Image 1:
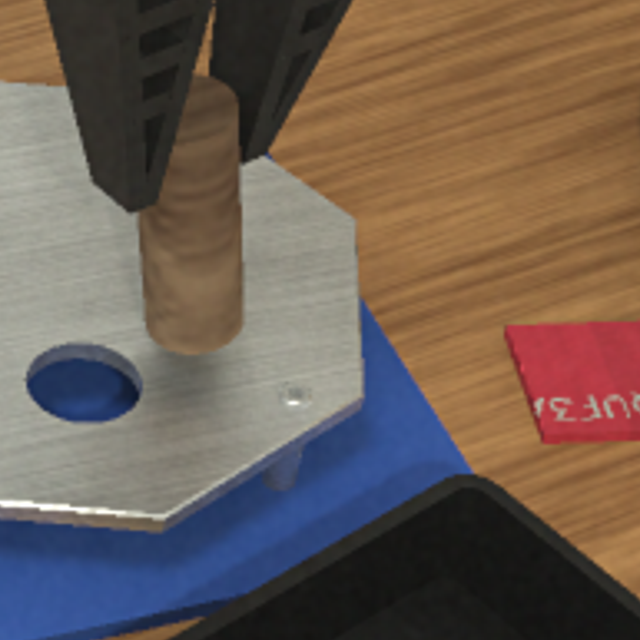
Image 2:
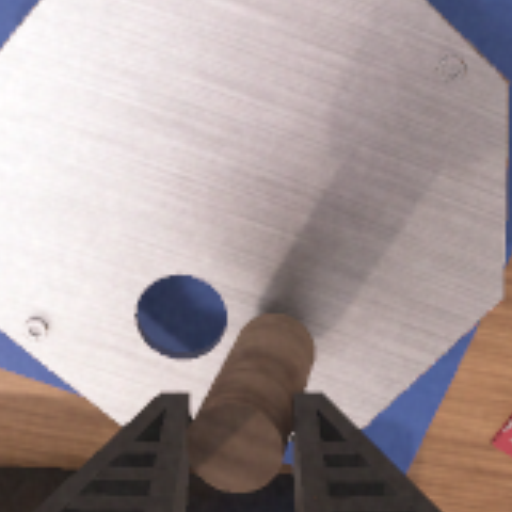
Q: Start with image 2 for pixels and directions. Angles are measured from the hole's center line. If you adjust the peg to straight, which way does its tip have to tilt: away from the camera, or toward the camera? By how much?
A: Toward the camera, 3 degrees
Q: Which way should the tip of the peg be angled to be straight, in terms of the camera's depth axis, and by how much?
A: Toward the camera, 3°
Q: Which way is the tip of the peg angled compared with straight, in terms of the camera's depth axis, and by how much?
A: Away from the camera, 3°
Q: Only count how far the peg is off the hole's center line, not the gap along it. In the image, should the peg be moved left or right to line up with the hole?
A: Left
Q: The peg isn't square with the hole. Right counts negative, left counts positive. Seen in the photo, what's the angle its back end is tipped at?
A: 8°
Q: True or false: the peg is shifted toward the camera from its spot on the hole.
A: False
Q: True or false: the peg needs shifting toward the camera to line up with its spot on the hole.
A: True
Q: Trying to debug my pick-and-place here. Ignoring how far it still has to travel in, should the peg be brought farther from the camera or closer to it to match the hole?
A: Closer
